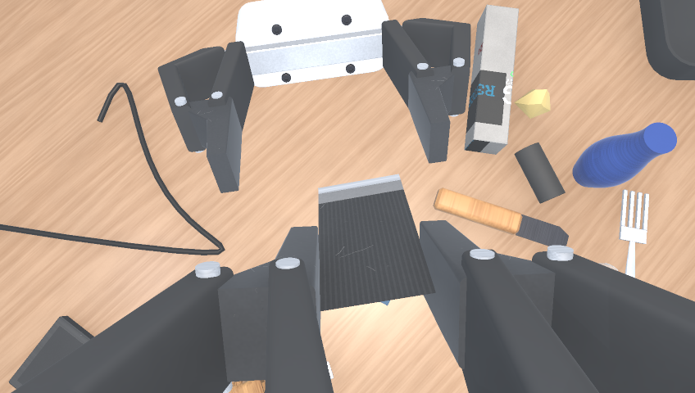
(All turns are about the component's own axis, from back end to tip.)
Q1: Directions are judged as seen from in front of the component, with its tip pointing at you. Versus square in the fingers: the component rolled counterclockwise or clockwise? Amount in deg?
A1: 9° clockwise

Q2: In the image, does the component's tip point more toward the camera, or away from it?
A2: away

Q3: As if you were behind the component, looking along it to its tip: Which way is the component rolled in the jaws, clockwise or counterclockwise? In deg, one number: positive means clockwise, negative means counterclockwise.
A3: -9

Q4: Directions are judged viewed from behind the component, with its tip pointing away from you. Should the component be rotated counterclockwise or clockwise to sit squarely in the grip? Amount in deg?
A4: 9° clockwise

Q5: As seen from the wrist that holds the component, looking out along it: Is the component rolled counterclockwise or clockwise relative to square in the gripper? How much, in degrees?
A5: 9° counterclockwise
